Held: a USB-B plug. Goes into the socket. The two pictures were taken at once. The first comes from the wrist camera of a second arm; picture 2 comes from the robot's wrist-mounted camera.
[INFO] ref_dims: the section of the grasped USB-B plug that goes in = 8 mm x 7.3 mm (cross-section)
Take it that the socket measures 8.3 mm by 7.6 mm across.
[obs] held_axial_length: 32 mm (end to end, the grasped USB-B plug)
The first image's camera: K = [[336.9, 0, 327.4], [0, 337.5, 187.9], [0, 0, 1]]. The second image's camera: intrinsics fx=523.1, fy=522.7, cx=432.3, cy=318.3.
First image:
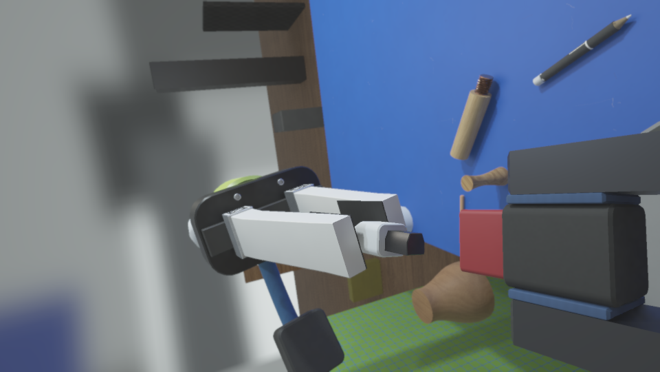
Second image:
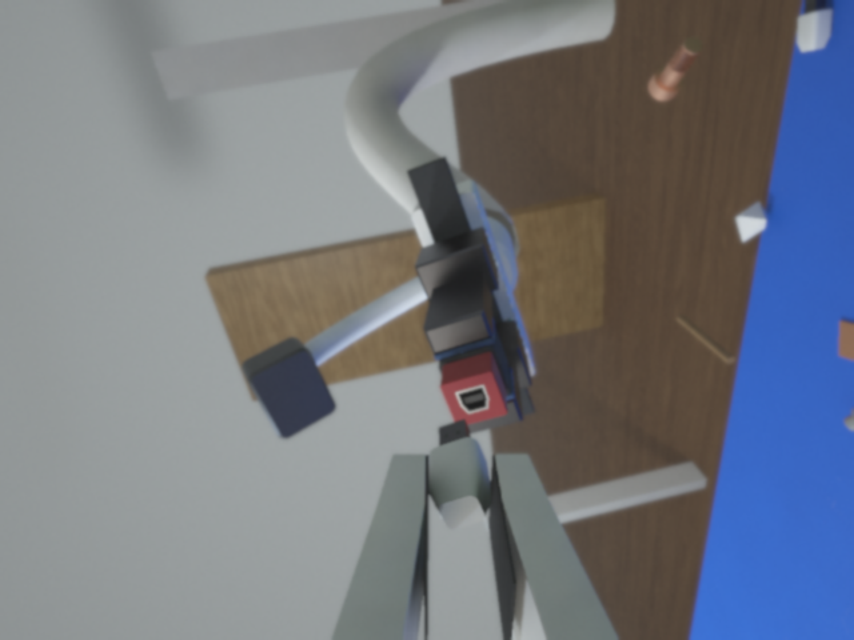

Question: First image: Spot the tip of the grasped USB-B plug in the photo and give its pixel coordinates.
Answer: x=416, y=244
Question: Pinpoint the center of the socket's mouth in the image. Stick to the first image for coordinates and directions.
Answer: x=477, y=239
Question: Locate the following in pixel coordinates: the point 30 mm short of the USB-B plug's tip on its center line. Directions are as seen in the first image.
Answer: x=365, y=235
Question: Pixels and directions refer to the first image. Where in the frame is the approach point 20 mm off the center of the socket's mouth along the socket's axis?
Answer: x=424, y=234
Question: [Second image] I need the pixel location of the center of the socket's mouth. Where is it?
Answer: x=473, y=399
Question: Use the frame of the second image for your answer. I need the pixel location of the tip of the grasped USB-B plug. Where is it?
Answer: x=456, y=432
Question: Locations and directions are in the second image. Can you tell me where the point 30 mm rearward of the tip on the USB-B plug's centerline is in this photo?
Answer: x=461, y=507
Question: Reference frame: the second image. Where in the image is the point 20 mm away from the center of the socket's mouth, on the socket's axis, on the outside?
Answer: x=473, y=437
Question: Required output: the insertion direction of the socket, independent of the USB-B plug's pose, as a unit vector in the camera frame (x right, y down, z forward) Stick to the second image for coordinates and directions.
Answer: [0.08, -0.40, 0.91]
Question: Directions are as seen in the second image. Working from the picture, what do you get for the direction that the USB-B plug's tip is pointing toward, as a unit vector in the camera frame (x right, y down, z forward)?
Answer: [0.00, -0.39, 0.92]
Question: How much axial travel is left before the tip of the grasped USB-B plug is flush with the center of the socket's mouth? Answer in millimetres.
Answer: 20.1 mm
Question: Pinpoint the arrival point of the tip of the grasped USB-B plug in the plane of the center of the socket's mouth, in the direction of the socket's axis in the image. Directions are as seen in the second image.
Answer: x=458, y=395
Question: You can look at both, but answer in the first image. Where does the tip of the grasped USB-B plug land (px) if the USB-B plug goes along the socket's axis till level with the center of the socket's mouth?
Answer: x=469, y=250
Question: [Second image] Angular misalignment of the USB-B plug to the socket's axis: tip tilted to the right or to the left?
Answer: left
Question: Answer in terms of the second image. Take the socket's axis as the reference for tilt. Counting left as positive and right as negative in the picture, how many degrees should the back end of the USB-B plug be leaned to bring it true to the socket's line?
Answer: 5°
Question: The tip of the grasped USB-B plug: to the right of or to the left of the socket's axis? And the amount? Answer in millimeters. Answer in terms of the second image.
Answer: left, 4.9 mm
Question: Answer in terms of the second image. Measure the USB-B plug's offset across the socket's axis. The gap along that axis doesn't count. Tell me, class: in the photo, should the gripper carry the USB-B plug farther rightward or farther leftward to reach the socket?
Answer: It should carry it farther rightward.
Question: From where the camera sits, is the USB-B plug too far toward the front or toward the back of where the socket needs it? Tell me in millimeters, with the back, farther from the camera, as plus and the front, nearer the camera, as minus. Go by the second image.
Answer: -1.5 mm
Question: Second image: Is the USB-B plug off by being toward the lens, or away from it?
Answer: Toward the lens, 1.5 mm.
